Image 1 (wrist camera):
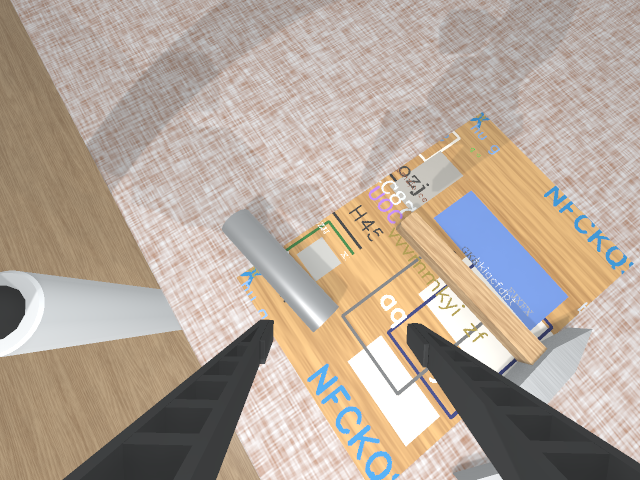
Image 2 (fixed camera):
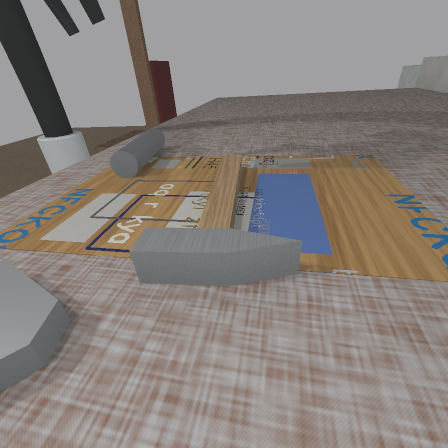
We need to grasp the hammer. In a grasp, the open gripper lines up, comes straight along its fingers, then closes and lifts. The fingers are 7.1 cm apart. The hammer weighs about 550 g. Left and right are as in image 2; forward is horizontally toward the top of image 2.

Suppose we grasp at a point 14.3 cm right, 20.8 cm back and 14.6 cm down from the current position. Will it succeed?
No.
